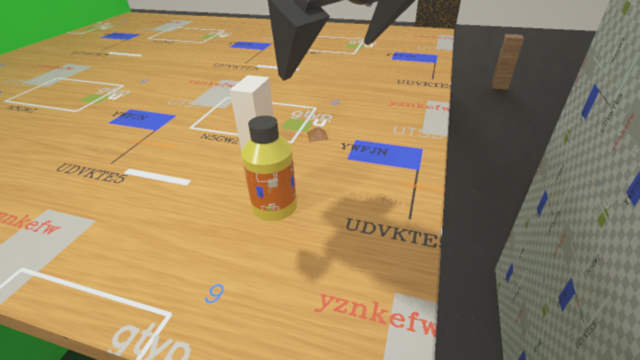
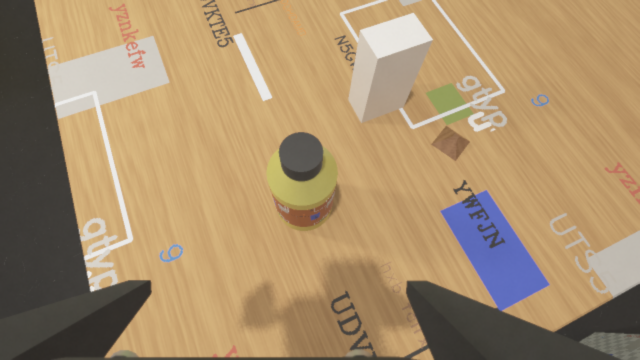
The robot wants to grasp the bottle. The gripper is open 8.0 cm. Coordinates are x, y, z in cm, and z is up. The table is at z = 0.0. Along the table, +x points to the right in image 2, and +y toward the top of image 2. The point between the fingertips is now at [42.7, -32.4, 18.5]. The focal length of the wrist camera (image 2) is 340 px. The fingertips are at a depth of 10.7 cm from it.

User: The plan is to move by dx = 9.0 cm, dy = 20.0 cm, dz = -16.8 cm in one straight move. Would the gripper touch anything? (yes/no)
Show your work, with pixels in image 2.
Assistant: Path of the gripper's tip: [279, 286] to [393, 92]
Height above the table: 18.5 cm to 1.7 cm
After 12.9 cm, a finger hits the bottle at [292, 145].
Answer: yes
